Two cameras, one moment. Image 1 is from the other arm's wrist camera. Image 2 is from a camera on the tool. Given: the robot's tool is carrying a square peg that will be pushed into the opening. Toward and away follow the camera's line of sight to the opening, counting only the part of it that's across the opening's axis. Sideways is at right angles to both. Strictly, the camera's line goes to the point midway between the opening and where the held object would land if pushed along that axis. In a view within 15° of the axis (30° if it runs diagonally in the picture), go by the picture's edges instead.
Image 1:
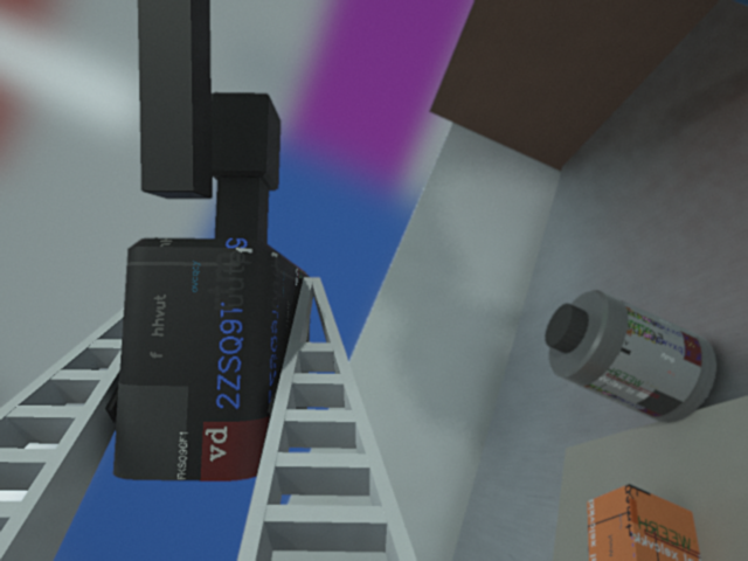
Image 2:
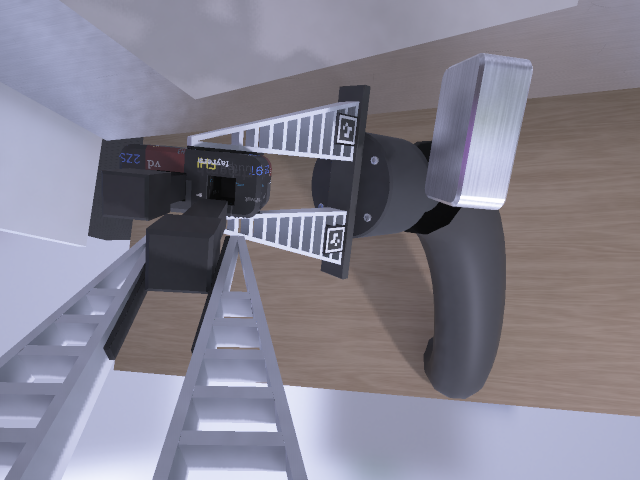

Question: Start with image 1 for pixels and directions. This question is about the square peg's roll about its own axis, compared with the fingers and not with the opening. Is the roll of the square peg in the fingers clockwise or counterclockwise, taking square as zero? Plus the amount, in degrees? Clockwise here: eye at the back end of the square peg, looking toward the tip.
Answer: clockwise, 5°
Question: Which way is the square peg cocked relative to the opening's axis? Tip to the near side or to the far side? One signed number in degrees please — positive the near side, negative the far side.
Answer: -7
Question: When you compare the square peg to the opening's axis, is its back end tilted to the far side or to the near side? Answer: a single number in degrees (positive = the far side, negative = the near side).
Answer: -7
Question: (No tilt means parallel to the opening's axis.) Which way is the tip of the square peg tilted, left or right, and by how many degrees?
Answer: Right, 4 degrees
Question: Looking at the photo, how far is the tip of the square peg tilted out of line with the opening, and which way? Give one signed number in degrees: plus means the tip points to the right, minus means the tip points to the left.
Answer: 4°
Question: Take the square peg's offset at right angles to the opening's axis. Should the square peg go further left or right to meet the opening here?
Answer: right
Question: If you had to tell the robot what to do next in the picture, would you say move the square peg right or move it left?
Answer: I'd say move it right.
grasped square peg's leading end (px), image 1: [178, 195]
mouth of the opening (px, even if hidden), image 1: [212, 250]
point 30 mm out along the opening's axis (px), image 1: [219, 115]
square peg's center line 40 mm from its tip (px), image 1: [175, 5]
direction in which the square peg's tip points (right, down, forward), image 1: [0.00, 1.00, 0.04]
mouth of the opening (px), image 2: [220, 190]
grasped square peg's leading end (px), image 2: [213, 212]
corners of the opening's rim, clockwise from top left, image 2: [207, 175], [235, 178], [234, 205], [206, 203]
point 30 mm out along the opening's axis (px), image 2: [201, 198]
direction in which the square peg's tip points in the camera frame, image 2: [-0.15, -0.24, 0.96]
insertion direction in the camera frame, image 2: [-0.02, -0.21, 0.98]
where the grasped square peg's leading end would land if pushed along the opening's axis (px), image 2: [220, 208]
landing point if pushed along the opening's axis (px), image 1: [175, 250]
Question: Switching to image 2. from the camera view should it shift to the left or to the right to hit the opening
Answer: to the right
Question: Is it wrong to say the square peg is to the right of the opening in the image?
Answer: Yes
